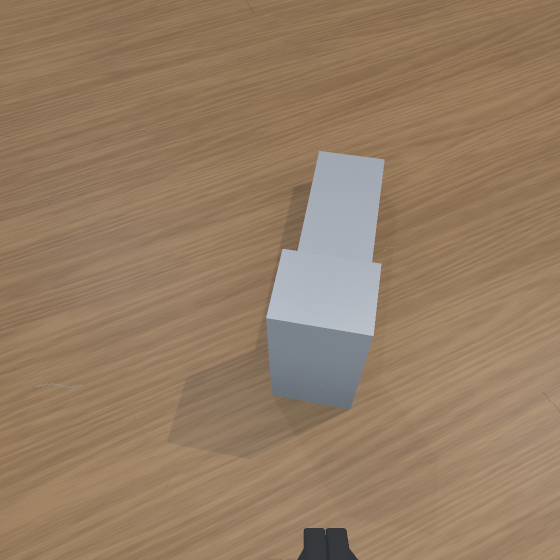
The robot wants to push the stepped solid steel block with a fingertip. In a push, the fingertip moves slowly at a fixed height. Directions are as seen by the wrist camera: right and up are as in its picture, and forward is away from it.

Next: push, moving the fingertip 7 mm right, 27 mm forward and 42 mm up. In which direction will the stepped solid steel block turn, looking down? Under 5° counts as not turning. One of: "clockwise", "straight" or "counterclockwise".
straight

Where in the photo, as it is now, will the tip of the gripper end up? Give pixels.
(339, 368)
